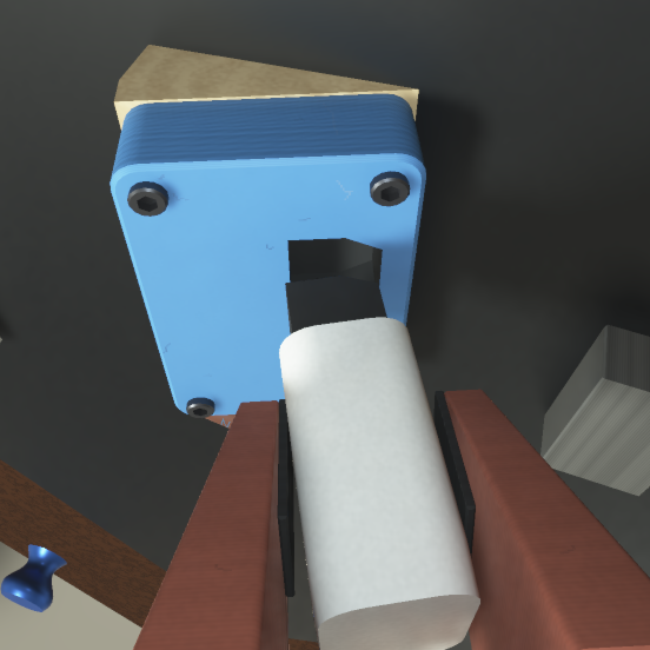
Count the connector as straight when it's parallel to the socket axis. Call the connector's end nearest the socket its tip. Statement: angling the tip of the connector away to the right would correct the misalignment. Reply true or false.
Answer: true

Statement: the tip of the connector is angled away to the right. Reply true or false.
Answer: false

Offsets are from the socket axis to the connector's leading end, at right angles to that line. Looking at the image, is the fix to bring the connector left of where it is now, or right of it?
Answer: The fix is to bring it right.

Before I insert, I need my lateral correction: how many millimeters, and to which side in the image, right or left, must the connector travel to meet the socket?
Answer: 0.8 mm, right

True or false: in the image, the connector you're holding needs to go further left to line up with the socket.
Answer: False
